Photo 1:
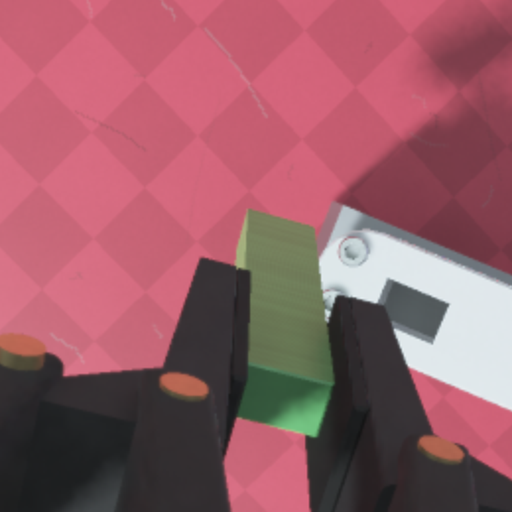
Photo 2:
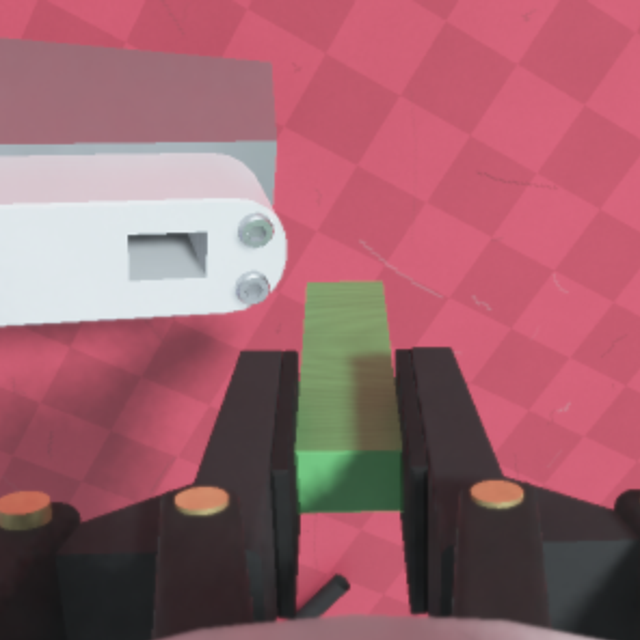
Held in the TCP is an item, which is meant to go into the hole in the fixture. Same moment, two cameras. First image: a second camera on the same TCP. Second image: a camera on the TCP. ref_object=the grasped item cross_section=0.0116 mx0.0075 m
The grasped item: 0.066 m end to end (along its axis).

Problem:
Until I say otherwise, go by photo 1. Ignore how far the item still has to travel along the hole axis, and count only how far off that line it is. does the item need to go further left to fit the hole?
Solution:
no
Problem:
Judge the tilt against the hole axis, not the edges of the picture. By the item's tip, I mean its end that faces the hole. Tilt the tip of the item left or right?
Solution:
Right
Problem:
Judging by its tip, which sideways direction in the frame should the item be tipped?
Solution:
Right
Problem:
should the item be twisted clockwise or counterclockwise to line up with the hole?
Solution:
clockwise
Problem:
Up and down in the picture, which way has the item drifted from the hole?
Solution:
Up
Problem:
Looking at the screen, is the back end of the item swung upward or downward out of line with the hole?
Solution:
downward
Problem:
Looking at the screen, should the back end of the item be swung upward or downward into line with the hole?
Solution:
upward
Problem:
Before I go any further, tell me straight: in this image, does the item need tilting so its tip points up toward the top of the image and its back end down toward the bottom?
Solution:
No
